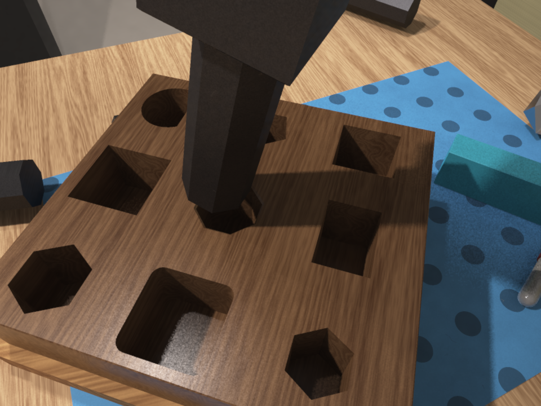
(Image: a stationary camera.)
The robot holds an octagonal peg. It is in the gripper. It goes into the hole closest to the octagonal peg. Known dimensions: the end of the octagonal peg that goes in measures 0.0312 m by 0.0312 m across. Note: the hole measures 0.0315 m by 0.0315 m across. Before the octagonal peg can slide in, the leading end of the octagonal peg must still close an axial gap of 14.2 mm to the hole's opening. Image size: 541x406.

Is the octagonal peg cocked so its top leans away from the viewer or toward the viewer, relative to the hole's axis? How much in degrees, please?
Toward, 6°
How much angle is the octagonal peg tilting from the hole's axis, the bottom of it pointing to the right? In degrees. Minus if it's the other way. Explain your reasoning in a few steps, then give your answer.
Bottom at x=216, y=184
50 mm back along its center line: x=231, y=110
If it were straight, that would be at x=204, y=101
The difference has a component of 25.5 px to the right
At about 2.58 px/mm, that's 25.5 / 2.58 = 9.9 mm
Its top leans asin(9.9 / 50) = 11° that way, so its bottom points to the left
Answer: -11
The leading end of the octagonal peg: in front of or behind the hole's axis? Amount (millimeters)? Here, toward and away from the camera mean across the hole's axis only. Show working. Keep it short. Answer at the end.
Bottom at x=216, y=184, hole at x=229, y=205
Gap along the axis ≈ 14.2 mm
Pushed straight in, it lands at x=219, y=201
Its miss has a component of 5.0 px away from the viewer
Scale that way ≈ 1.53 px/mm
Offset = 5.0 / 1.53 = 3.3 mm
Answer: Behind, 3.3 mm
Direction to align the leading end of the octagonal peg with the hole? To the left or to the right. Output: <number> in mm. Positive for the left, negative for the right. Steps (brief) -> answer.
Bottom at x=216, y=184, hole at x=229, y=205
Gap along the axis ≈ 14.2 mm
Pushed straight in, it lands at x=219, y=201
Its miss has a component of 9.4 px to the left
Scale that way ≈ 1.95 px/mm
Offset = 9.4 / 1.95 = 4.8 mm
Answer: -4.8
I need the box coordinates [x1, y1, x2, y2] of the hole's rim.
[197, 181, 260, 232]
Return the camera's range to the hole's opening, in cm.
20.7 cm
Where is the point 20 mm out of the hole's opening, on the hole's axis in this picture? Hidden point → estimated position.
x=226, y=180
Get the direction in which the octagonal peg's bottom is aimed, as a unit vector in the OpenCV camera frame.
[-0.23, 0.54, 0.81]
